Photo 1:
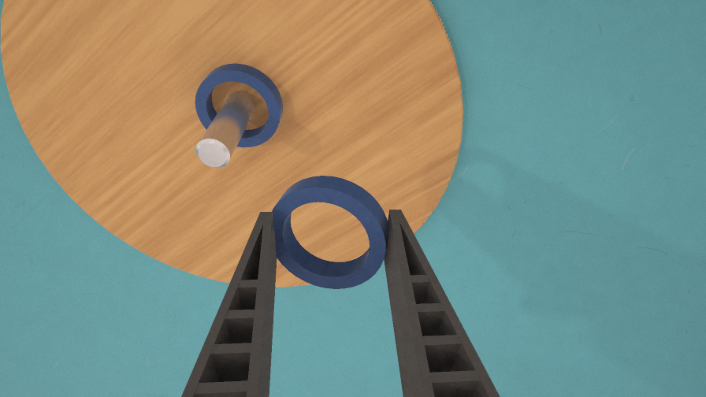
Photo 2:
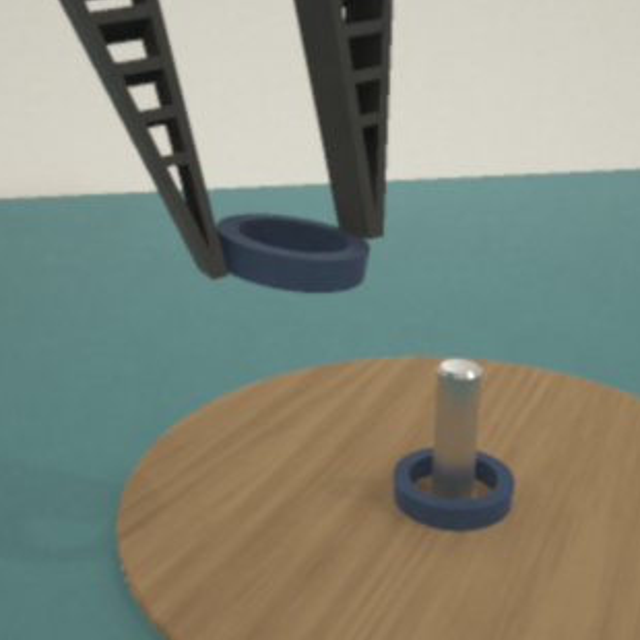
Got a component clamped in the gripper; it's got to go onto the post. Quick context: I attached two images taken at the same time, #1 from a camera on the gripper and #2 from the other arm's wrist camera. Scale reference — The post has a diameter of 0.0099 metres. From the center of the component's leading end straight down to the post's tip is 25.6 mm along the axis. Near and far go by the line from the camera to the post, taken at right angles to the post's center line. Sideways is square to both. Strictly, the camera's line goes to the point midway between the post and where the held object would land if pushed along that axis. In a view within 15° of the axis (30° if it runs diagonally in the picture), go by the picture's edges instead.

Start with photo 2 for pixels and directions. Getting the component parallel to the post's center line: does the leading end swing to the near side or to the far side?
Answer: Near side

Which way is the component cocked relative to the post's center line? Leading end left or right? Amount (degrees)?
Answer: 10.5° left

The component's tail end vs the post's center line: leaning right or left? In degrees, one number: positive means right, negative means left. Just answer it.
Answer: 10.5

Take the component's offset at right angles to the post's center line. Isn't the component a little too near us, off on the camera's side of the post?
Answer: Yes

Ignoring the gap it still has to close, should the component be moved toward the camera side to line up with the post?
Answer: No

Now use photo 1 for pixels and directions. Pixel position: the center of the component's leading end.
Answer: [331, 227]

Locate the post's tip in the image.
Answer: [211, 155]

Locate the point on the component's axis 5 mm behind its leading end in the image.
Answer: [326, 238]

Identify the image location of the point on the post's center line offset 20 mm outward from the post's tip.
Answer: [187, 197]

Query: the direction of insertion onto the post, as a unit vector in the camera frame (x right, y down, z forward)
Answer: [0.07, -0.60, 0.80]

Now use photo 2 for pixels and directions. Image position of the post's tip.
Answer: [459, 366]

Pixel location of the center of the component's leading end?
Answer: [290, 266]

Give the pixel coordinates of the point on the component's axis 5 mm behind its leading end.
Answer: [293, 240]

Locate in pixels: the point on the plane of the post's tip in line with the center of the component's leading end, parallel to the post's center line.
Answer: [296, 391]

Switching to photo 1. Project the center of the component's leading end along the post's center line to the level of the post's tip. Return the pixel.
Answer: [341, 168]
